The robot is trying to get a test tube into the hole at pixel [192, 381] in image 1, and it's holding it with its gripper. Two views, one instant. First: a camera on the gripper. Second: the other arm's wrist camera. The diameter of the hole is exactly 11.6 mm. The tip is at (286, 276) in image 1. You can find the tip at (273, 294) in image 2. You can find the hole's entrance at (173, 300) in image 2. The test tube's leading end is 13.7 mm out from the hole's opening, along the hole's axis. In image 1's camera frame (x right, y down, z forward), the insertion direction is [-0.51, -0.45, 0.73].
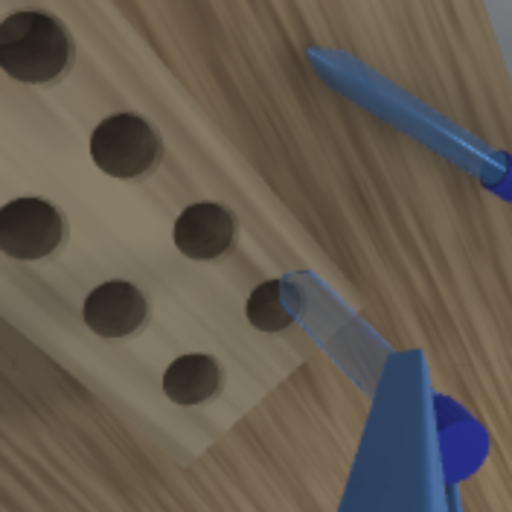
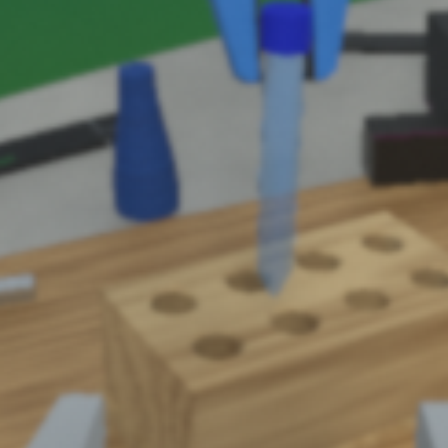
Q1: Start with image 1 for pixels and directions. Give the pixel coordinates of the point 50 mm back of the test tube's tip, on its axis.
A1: (402, 395)
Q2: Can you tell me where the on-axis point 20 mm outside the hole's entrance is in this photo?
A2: (224, 428)
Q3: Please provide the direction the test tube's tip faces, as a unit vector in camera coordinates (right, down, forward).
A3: [-0.51, -0.45, 0.73]
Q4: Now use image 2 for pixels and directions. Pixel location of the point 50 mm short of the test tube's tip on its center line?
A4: (283, 92)
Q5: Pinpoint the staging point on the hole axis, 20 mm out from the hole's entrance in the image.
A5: (173, 231)
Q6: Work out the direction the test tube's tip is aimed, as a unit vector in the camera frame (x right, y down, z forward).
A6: [-0.03, 0.85, 0.53]
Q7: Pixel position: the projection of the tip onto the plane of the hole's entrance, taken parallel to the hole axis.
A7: (270, 342)
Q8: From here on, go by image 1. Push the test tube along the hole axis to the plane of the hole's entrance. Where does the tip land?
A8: (261, 250)
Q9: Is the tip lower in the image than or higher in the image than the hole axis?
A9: Higher
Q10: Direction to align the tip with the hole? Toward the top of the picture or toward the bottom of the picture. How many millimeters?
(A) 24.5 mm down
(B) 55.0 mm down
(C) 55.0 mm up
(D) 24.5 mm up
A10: A
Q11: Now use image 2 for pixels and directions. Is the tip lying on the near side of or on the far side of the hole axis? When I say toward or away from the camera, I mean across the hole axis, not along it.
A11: Near side
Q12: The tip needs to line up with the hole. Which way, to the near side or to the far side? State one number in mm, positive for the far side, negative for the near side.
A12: 18.0
